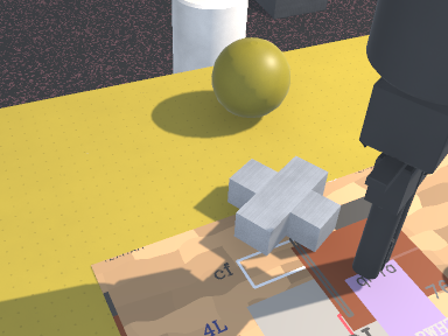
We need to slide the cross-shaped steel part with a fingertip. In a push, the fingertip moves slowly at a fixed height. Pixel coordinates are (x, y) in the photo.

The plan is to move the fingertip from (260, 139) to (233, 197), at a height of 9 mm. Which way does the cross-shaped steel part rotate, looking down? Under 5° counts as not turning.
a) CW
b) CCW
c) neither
b

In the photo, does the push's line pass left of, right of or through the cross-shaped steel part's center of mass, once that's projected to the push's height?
Left of it

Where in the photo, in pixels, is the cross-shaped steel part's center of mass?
(282, 203)

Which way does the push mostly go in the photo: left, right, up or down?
down
